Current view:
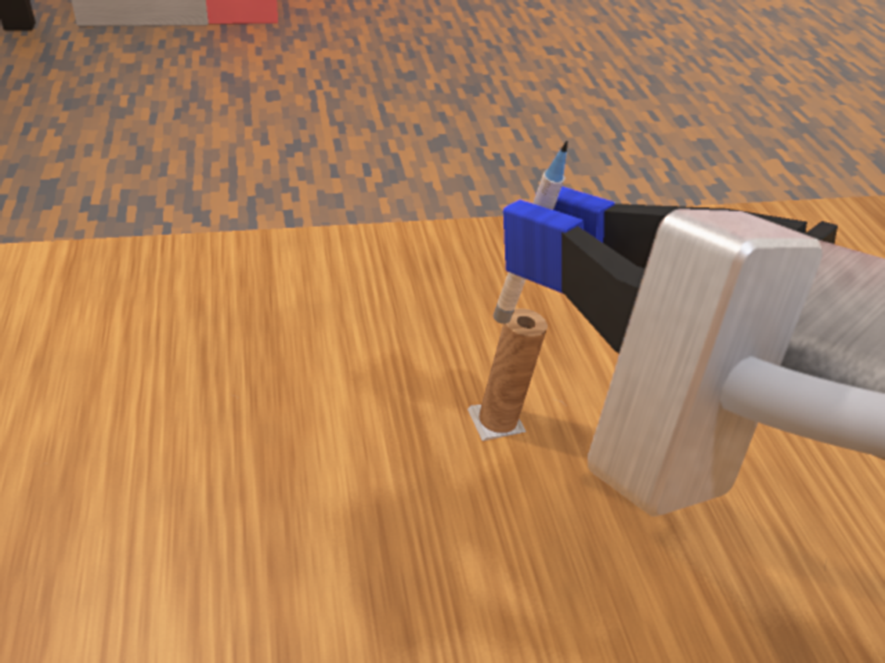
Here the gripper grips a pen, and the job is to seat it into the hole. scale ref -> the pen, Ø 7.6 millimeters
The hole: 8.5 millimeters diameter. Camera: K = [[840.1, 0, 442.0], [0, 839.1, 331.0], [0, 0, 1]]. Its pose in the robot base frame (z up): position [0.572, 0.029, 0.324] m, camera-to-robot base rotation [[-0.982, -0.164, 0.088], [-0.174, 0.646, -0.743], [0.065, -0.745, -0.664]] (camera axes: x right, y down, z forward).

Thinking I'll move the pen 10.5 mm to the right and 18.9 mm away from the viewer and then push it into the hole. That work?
Not yet. Swing the pen's back end 4° to the left and 8° away from the viewer, pivoting on its leading end. Then make that move, and guide it straight in.

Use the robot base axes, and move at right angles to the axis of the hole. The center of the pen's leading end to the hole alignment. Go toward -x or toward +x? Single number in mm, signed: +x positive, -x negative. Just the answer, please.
-11.5

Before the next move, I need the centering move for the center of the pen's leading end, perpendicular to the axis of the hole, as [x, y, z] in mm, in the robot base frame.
[-11.5, -18.2, -1.9]

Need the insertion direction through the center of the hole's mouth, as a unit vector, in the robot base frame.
[0.09, 0.05, -1.00]

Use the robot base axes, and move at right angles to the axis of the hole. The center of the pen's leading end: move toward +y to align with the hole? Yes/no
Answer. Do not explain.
no

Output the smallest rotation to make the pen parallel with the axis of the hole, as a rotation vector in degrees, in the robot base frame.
[8, 3, 1]
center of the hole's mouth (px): [526, 321]
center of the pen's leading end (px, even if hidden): [501, 318]
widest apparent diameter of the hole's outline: 20 px
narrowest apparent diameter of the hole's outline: 12 px
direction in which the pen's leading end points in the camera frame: [-0.19, 0.64, 0.74]

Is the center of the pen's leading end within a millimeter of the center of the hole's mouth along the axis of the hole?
no
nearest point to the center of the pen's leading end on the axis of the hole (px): [532, 299]
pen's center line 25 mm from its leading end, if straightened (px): [514, 269]
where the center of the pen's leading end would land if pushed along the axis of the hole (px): [495, 341]
